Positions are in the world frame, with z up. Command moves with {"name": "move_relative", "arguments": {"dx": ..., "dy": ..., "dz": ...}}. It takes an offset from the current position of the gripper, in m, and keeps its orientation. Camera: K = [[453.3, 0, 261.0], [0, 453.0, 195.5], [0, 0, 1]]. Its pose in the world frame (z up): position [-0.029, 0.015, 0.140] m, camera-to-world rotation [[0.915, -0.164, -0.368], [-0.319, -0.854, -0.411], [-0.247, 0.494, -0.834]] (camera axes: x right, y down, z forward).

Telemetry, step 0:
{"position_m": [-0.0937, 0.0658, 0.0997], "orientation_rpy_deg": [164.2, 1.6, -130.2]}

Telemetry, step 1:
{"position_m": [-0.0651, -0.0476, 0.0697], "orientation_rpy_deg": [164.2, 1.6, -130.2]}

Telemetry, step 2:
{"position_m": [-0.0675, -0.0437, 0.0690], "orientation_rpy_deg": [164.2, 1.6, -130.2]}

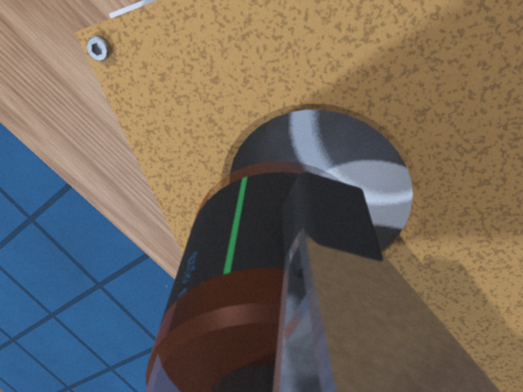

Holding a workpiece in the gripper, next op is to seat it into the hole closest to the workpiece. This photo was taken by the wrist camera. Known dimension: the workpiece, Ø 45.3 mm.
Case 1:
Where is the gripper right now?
[-0.0675, -0.0437, 0.0690]
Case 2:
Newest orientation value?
[164.2, 1.6, -130.2]
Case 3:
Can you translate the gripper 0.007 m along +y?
{"name": "move_relative", "arguments": {"dx": 0.0000, "dy": 0.0070, "dz": 0.0000}}
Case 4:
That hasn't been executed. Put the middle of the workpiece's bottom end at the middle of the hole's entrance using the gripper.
{"name": "move_relative", "arguments": {"dx": 0.0090, "dy": 0.0034, "dz": -0.0092}}
